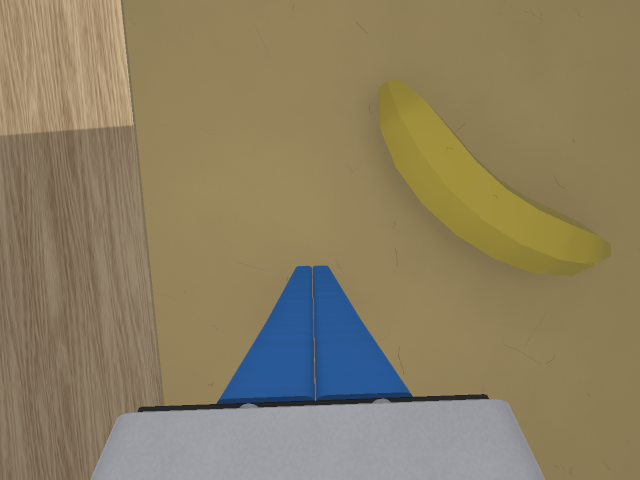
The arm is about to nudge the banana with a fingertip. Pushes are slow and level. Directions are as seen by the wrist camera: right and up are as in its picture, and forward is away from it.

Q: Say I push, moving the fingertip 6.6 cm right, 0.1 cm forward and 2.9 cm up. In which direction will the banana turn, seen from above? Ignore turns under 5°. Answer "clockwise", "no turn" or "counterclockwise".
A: no turn

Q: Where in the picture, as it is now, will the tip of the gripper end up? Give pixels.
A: (467, 205)

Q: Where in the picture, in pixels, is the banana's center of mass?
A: (483, 197)

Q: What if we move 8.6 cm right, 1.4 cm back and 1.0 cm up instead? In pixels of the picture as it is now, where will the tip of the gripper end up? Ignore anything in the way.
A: (535, 249)

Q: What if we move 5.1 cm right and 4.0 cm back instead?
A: (479, 286)
